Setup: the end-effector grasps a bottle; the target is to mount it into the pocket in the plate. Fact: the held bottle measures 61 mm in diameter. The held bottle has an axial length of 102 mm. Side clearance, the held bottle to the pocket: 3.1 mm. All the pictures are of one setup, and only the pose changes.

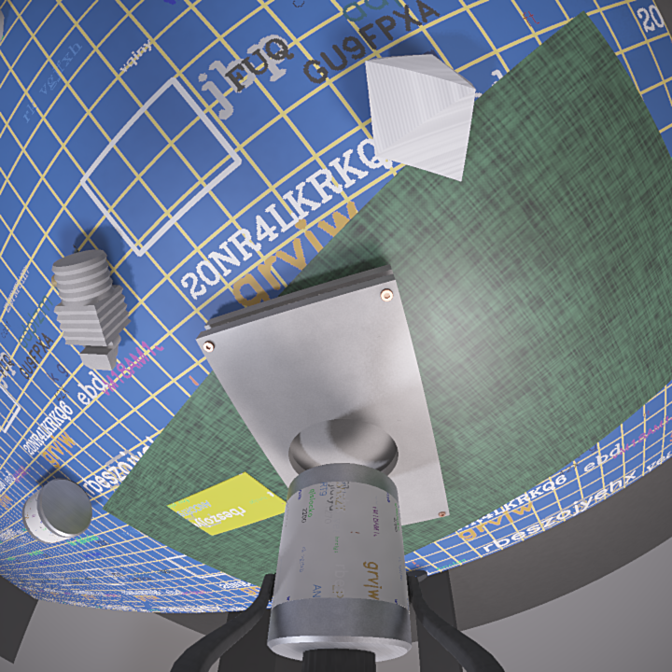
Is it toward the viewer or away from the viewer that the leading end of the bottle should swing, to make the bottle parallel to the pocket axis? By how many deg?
0°

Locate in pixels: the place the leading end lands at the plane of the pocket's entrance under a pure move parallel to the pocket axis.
x=343, y=458

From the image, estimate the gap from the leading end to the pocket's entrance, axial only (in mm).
27.4 mm

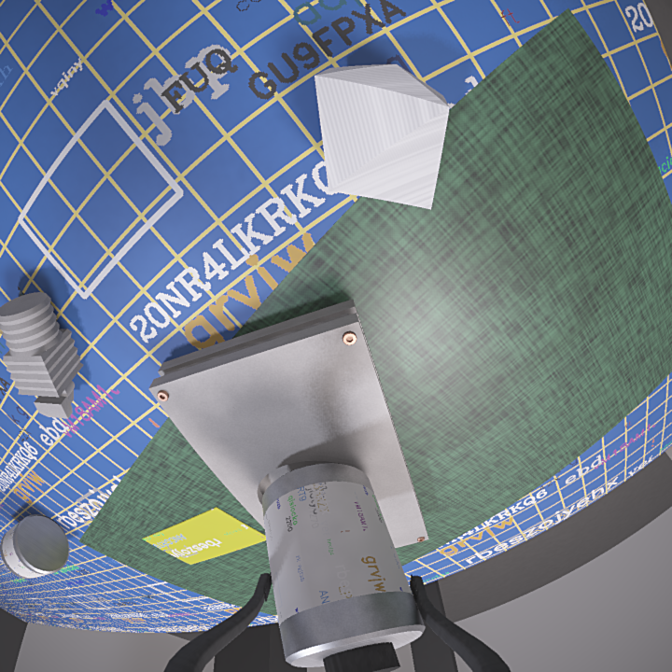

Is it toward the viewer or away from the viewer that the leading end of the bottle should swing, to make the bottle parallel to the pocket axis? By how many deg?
0°

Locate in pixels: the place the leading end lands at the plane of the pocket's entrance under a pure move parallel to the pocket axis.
x=316, y=486

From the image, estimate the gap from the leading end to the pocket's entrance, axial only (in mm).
6.4 mm

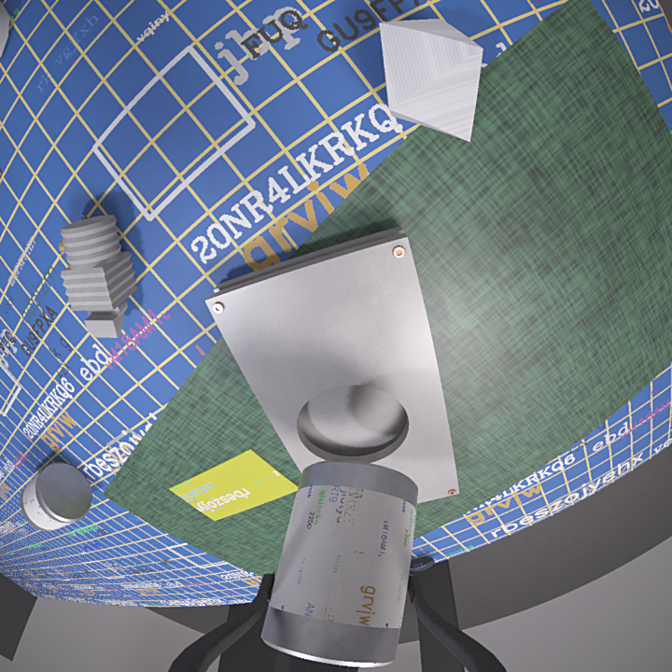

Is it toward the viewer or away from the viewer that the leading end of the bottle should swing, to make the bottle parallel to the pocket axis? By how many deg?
Away, 18°

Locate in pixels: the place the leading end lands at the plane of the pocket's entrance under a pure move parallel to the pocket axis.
x=358, y=430

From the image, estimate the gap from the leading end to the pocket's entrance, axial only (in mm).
38.8 mm

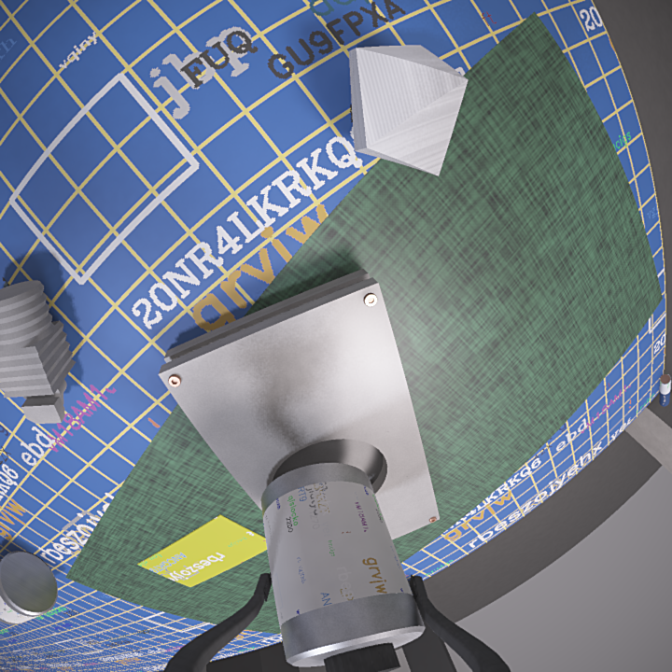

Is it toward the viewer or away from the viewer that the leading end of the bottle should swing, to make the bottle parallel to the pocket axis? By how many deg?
Away, 6°

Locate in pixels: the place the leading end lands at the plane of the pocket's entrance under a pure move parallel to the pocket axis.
x=313, y=485

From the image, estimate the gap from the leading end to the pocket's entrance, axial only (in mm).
6.7 mm

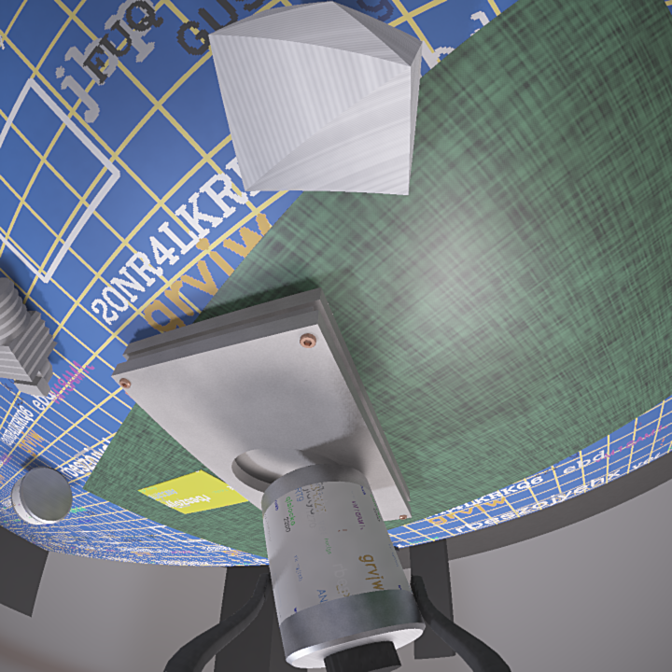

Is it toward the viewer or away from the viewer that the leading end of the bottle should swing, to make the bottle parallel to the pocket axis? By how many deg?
Toward, 14°

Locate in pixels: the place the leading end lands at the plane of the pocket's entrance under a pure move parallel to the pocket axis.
x=316, y=478

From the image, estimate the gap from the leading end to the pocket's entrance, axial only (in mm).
11.8 mm

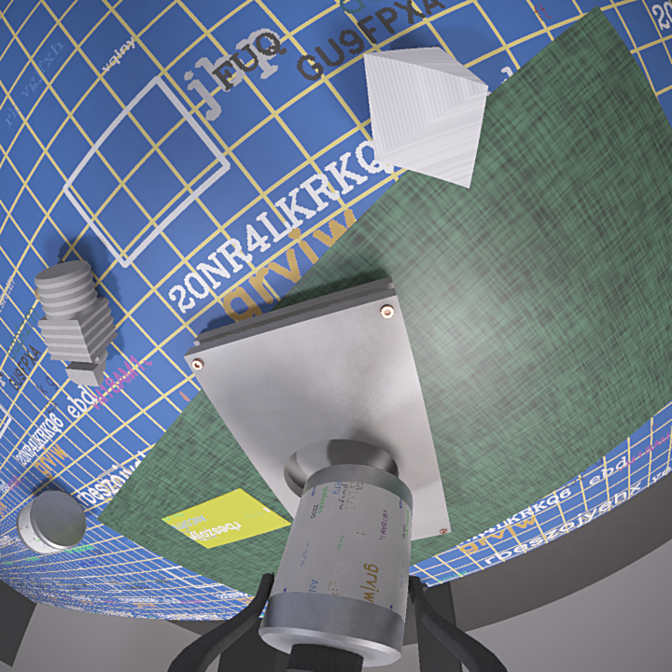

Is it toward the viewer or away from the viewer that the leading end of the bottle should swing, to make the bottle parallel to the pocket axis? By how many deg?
Toward, 1°

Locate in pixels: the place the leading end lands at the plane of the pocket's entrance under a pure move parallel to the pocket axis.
x=358, y=478

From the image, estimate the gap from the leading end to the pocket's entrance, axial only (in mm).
13.3 mm

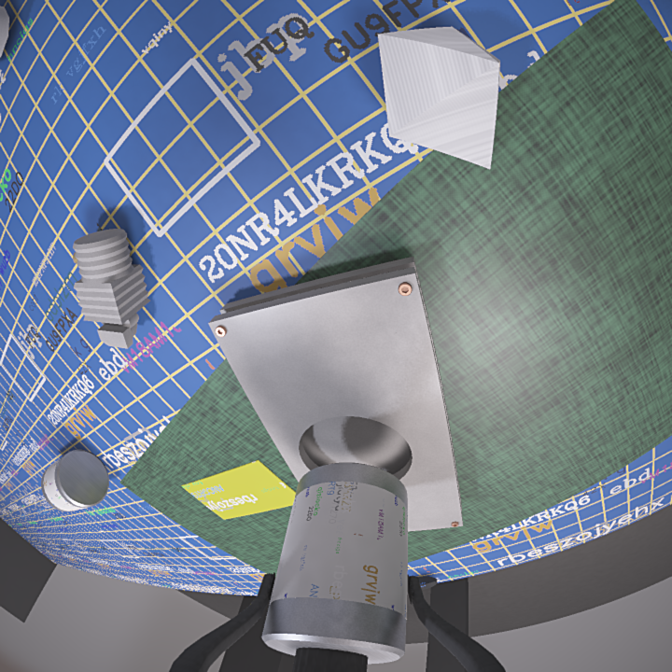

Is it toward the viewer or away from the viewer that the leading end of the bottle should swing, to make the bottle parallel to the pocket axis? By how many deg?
0°

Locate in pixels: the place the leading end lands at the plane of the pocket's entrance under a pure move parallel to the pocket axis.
x=357, y=463

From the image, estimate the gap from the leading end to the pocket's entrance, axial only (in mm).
22.5 mm

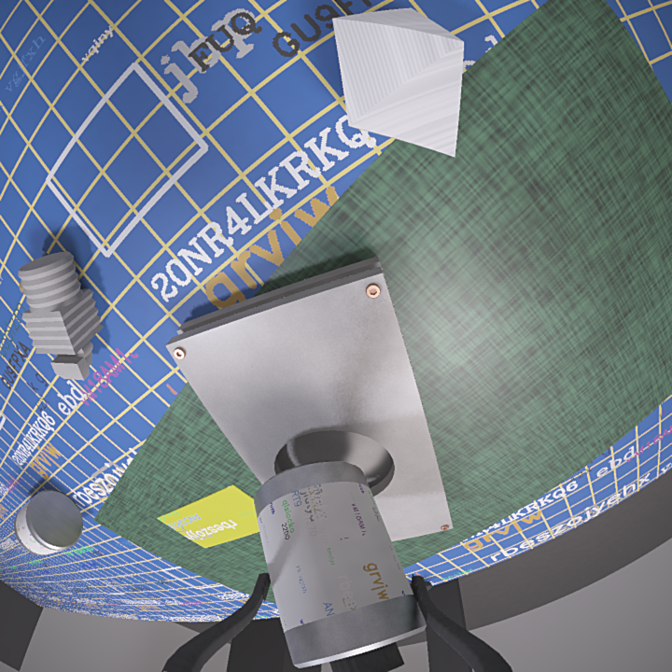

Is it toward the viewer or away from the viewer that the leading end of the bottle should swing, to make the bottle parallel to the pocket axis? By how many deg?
Away, 9°

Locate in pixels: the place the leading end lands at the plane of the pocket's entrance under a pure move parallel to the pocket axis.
x=310, y=472

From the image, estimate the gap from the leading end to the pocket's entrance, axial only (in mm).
12.1 mm
